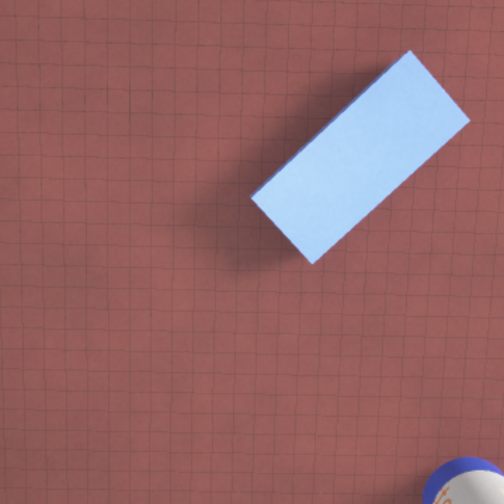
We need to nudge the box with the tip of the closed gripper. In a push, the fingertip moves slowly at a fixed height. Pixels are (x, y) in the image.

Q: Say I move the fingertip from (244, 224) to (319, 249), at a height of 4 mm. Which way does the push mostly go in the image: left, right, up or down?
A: right

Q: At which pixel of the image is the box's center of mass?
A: (353, 160)

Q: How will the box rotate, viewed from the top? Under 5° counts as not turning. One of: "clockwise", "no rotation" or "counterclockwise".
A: counterclockwise
